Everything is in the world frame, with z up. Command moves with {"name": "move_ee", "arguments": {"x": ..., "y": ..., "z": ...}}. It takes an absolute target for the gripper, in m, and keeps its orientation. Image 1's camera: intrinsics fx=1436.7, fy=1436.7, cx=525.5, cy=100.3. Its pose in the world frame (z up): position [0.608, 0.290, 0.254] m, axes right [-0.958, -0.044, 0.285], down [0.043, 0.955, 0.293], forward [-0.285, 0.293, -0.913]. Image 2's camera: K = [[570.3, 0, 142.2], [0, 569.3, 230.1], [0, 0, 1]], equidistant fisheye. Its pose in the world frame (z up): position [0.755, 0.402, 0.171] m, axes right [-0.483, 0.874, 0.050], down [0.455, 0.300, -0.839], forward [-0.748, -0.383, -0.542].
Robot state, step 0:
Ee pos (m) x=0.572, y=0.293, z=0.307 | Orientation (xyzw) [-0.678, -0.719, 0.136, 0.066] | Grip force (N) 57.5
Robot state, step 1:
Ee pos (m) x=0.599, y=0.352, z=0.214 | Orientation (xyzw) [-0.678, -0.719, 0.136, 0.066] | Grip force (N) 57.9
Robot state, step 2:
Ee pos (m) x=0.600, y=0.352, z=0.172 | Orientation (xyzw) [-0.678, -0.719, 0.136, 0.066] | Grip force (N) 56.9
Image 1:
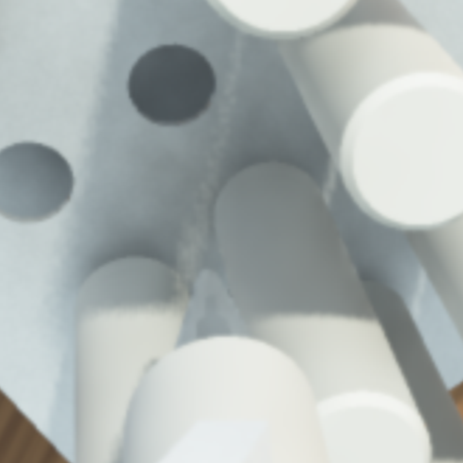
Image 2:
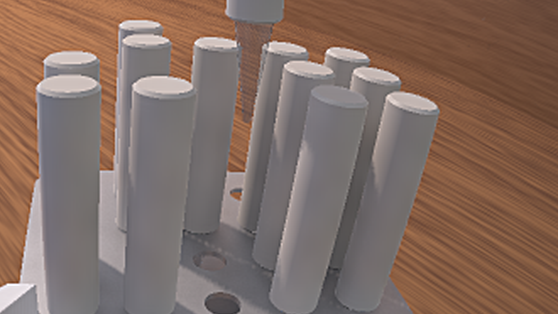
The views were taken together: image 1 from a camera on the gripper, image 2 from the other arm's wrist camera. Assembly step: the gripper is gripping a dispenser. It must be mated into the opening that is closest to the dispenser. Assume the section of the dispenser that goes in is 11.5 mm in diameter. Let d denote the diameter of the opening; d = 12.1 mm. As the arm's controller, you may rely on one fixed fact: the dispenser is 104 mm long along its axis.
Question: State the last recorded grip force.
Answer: 56.9 N
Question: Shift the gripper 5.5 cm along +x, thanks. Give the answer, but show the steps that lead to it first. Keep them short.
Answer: Now at x=0.600, y=0.352, z=0.172
Move by x=0.055, y=0.000, z=0.000
x: 0.600 + 0.055 = 0.655
y: 0.352 + 0.000 = 0.352
z: 0.172 + 0.000 = 0.172
Answer: {"name": "move_ee", "arguments": {"x": 0.655, "y": 0.352, "z": 0.172}}
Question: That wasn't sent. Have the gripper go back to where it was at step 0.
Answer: {"name": "move_ee", "arguments": {"x": 0.572, "y": 0.293, "z": 0.307}}
